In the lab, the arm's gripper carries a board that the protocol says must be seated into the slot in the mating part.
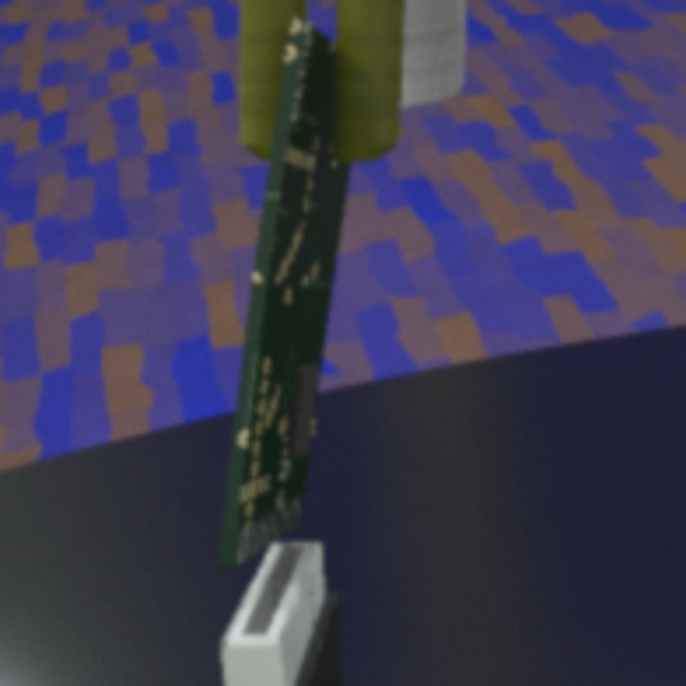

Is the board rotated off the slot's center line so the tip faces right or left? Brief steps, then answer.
Tip at (263, 544)
50 mm back along its center line: (324, 100)
If it were straight, that would be at (240, 94)
The difference has a component of 84.3 px right
At about 9.56 px/mm, that's 84.3 / 9.56 = 8.8 mm
Its rear end leans asin(8.8 / 50) = 10° that way, so its tip points left
So: left
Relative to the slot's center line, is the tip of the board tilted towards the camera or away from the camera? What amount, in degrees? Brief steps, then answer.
If it were straight, the board would be seen about 72° from end-on
It's seen about 77° from end-on
Its rear end leans 77 - 72 = 5° away from the camera, so its tip points towards the camera
So: 5 degrees towards
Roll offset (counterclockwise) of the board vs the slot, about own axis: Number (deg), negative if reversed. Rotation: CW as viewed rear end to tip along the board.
-8
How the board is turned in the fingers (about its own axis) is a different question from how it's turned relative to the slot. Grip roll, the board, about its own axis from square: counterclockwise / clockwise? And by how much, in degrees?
9 degrees clockwise
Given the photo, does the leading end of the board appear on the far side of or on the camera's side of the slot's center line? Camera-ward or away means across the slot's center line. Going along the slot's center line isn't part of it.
far side
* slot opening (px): (275, 586)
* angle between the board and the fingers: 15 degrees
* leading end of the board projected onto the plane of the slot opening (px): (264, 559)
